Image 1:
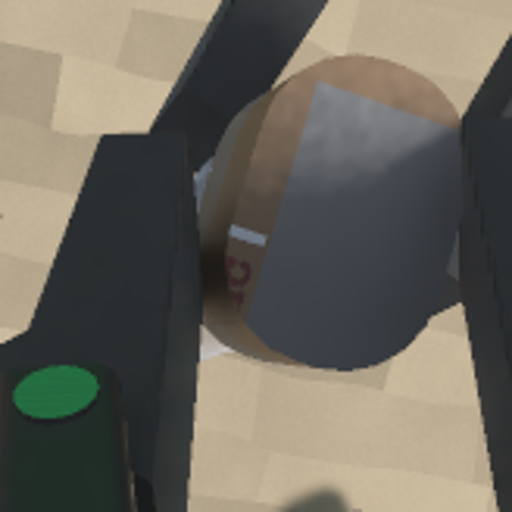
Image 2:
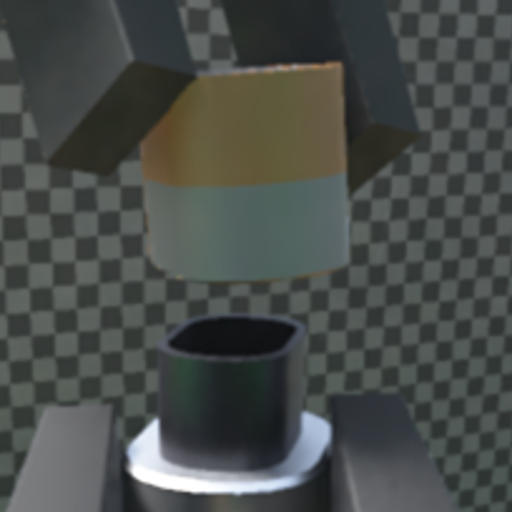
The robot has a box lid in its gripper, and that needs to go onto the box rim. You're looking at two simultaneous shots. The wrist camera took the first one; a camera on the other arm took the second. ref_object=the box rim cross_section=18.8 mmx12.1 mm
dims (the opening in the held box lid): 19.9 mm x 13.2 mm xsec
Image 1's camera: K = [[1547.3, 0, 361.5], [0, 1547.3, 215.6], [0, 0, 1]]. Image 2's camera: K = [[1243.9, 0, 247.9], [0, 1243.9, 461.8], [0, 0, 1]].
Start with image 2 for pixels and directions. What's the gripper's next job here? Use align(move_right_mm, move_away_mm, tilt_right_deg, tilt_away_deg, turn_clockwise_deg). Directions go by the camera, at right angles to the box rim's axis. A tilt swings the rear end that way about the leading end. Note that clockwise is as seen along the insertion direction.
align(-1.1, -5.4, 5, -1, 31)
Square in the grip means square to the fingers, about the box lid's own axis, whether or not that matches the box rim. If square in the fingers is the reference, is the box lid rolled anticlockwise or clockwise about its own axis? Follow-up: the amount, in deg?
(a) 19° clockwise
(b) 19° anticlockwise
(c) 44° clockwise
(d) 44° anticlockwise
a
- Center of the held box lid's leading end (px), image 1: [294, 225]
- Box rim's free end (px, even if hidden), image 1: [327, 192]
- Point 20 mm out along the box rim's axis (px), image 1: [380, 155]
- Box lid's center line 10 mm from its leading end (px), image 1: [325, 218]
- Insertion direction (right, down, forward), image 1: [-0.22, 0.12, 0.97]
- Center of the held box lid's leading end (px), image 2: [247, 262]
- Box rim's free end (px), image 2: [234, 335]
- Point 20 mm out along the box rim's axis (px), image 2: [237, 111]
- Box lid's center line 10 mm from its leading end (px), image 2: [240, 154]
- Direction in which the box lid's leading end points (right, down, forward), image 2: [0.07, 0.95, 0.32]
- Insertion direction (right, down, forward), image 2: [-0.02, 0.95, 0.33]
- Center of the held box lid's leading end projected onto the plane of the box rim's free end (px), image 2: [246, 323]
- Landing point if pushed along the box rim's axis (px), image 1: [283, 233]
